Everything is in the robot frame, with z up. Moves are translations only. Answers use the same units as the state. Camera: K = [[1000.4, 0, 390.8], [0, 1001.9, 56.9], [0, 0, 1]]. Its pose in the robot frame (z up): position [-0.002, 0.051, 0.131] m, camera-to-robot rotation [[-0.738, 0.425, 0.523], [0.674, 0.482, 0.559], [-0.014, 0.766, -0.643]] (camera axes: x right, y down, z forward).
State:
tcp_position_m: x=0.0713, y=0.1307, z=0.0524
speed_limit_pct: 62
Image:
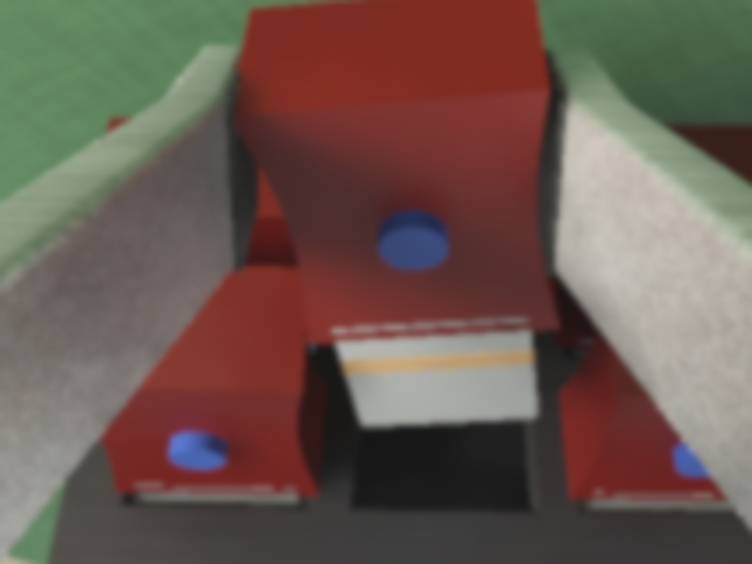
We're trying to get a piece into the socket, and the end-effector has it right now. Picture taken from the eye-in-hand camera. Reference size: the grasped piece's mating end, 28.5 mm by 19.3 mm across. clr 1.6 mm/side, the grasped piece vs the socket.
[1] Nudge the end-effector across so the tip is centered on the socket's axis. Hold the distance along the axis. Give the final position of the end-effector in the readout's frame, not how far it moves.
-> x=0.0713, y=0.1307, z=0.0560
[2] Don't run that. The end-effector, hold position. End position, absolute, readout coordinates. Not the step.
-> x=0.0713, y=0.1307, z=0.0524
